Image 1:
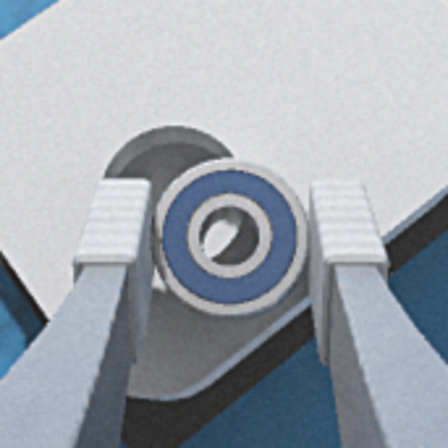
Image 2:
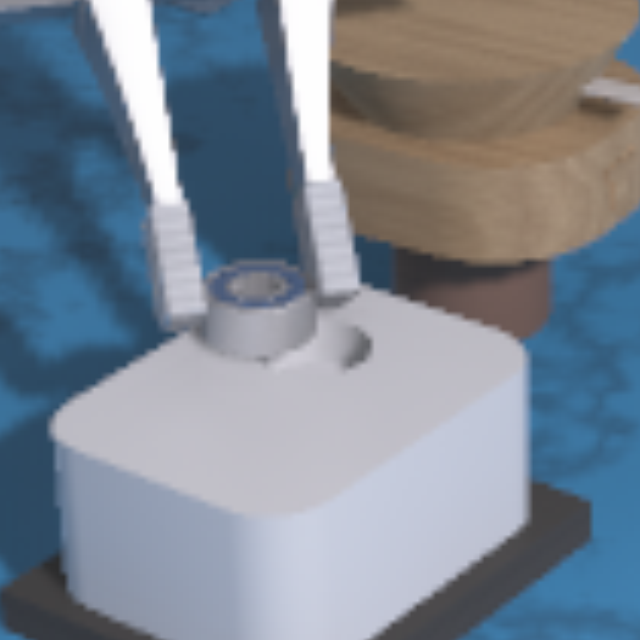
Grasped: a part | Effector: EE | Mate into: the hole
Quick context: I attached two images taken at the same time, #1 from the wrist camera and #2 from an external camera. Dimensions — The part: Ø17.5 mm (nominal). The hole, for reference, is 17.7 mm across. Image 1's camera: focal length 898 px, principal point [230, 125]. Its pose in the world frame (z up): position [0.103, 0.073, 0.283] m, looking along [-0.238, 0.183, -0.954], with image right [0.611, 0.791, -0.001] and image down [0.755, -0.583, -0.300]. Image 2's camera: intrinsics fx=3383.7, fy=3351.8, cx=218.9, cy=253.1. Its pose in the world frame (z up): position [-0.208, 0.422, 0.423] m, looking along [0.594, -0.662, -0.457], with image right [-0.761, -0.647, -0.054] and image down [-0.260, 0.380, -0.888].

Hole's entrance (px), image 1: [173, 195]
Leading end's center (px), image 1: [231, 246]
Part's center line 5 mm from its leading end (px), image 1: [230, 239]
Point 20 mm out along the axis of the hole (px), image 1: [160, 150]
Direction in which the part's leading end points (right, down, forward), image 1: [0.04, 0.28, 0.96]
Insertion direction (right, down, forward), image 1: [0.00, 0.30, 0.95]
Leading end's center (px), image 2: [258, 329]
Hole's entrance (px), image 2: [313, 347]
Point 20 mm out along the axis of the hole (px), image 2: [308, 229]
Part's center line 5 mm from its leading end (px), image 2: [257, 300]
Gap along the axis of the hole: 1.0 mm
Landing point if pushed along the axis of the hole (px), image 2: [258, 335]
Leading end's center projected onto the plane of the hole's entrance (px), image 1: [231, 247]

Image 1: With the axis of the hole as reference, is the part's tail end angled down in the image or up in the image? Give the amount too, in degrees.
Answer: Down, 1°

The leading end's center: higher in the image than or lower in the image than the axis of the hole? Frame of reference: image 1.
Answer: Lower

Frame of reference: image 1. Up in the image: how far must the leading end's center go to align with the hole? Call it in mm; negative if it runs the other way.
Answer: +6.3
